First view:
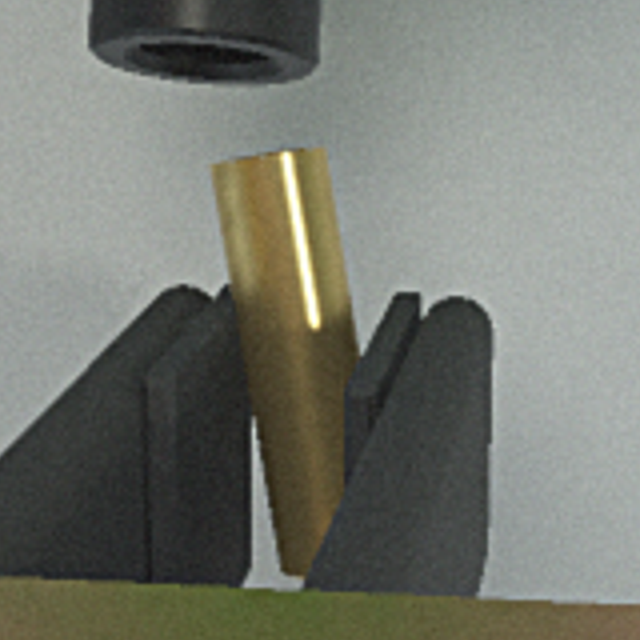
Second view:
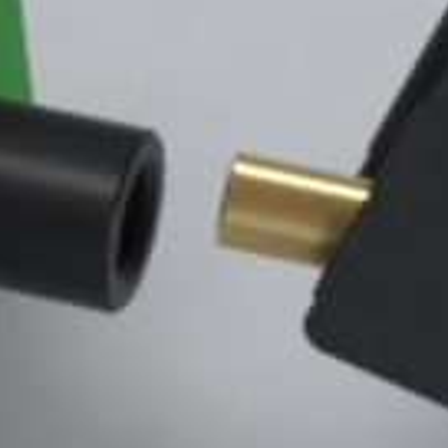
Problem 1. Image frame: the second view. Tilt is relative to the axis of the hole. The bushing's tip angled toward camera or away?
toward
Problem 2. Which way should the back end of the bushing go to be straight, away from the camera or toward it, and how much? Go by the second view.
Toward the camera, 18 degrees.
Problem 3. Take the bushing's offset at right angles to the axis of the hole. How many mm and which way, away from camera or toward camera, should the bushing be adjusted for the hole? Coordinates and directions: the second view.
2.9 mm toward the camera.
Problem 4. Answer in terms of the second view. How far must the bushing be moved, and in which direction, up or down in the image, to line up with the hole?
3.4 mm down
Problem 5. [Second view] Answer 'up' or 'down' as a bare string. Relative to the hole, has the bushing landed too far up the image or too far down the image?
up
